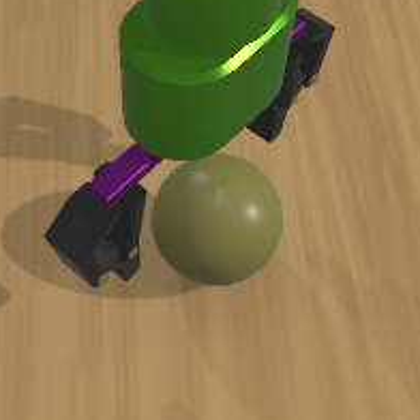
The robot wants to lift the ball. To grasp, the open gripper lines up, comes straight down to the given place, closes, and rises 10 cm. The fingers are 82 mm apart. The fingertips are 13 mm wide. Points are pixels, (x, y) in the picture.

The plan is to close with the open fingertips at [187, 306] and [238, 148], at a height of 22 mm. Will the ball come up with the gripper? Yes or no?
Yes
